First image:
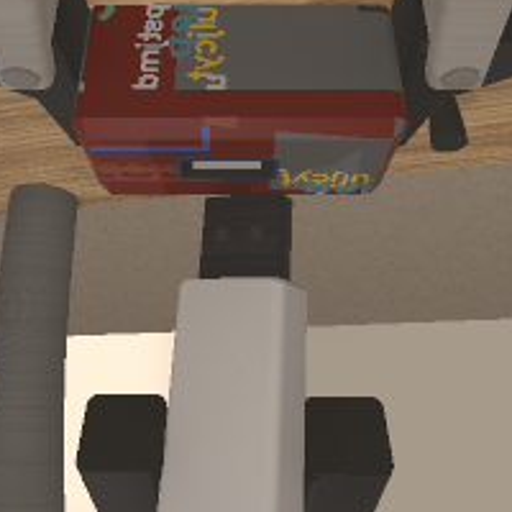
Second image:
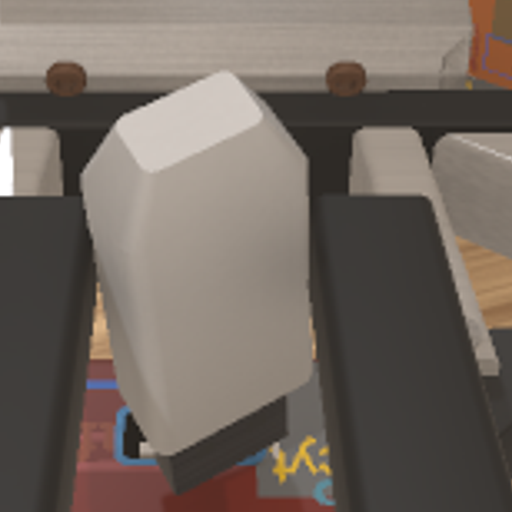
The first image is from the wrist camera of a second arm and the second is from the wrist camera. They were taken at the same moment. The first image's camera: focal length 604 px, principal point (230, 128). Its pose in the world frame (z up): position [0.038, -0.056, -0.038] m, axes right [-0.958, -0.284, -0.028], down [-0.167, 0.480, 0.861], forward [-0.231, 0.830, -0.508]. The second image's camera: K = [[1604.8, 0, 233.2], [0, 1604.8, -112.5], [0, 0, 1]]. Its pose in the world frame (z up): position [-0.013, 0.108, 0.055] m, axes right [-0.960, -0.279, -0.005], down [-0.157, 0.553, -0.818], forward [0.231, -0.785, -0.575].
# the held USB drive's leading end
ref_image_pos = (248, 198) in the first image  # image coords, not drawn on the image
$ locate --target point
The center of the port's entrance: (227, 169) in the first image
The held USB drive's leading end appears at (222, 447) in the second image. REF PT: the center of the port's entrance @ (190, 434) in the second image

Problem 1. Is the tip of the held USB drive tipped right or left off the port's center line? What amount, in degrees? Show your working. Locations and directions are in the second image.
Tip at (222, 447)
30 mm back along its center line: (203, 262)
If it were straight, that would be at (225, 223)
The difference has a component of 22.2 px left
At about 12.27 px/mm, that's 22.2 / 12.27 = 1.8 mm
Its rear end leans asin(1.8 / 30) = 3° that way, so its tip points right
Answer: Right, 3 degrees
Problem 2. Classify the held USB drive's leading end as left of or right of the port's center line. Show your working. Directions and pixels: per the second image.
Tip at (222, 447), port at (190, 434)
Gap along the axis ≈ 2.8 mm
Pushed straight in, it lands at (222, 466)
Its miss has a component of 32.1 px right
Scale that way ≈ 10.51 px/mm
Offset = 32.1 / 10.51 = 3.1 mm
Answer: Right
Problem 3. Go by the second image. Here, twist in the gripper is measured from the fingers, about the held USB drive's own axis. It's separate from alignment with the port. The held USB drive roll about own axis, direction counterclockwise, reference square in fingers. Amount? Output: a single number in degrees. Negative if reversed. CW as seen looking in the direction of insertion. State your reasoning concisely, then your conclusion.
Across its tip, its midline runs from (165, 478) to (277, 417)
Square in the fingers, that would run from (158, 449) to (286, 445)
So it's rolled about 28° counterclockwise
Answer: +28
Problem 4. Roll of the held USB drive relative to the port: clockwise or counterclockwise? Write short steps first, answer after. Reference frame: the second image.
Across its tip, its midline runs from (165, 478) to (277, 417)
Matched to the port, that would run from (158, 450) to (286, 445)
So it's rolled about 28° counterclockwise
Answer: Counterclockwise
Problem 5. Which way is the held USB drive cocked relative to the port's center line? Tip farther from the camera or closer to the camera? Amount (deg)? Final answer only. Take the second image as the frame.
Farther, 8 degrees
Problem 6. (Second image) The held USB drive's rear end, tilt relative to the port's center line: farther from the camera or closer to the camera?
Closer
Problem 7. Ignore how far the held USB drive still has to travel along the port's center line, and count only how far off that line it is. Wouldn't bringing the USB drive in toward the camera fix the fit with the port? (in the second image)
No
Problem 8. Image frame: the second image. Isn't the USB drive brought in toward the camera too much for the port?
Yes
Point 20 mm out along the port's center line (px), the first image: (225, 314)
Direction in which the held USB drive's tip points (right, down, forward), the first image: [0.07, -0.92, 0.39]
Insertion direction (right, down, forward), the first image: [0.01, -0.86, 0.51]
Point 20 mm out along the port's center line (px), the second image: (189, 294)
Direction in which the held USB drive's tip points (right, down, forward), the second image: [0.05, 0.73, 0.68]
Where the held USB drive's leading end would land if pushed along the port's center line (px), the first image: (248, 180)
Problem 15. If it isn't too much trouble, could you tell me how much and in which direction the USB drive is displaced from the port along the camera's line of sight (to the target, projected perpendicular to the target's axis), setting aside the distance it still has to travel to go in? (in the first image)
3.5 mm away from the camera
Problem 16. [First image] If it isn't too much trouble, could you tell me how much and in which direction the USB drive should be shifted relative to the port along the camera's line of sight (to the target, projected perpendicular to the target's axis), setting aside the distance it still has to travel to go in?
3.5 mm toward the camera
